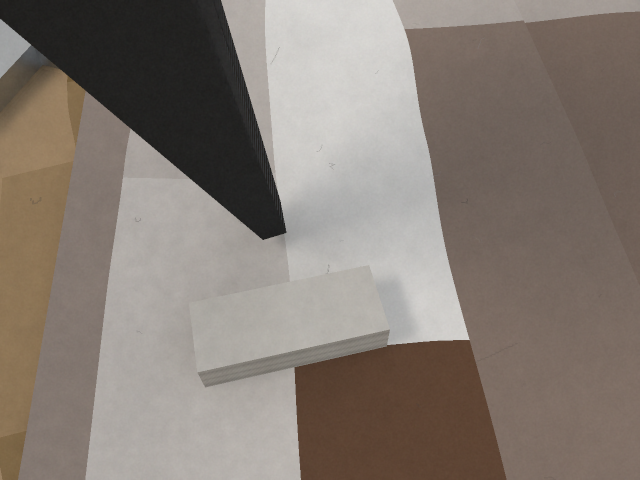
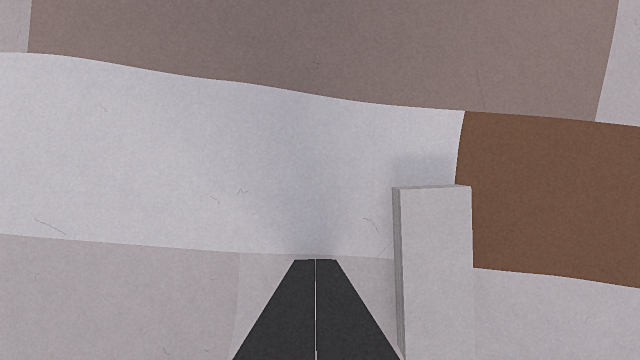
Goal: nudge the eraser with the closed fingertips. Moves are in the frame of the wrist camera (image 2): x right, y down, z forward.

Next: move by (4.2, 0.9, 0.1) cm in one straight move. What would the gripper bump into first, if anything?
The eraser
